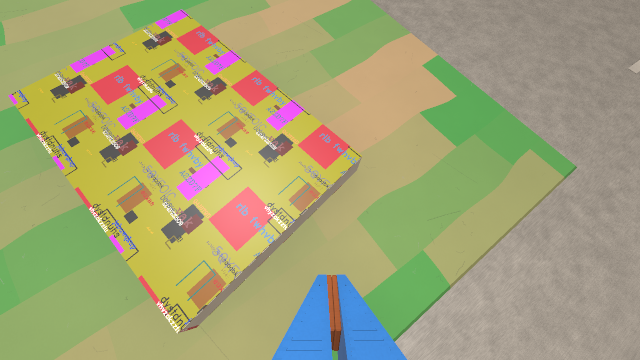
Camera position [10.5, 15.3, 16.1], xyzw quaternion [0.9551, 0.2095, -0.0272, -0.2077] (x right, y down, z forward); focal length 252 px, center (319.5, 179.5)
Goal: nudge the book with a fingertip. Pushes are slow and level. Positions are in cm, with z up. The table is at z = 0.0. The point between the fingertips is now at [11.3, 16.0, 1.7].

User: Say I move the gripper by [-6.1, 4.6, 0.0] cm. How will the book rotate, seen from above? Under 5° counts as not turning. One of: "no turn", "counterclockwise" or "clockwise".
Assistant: counterclockwise
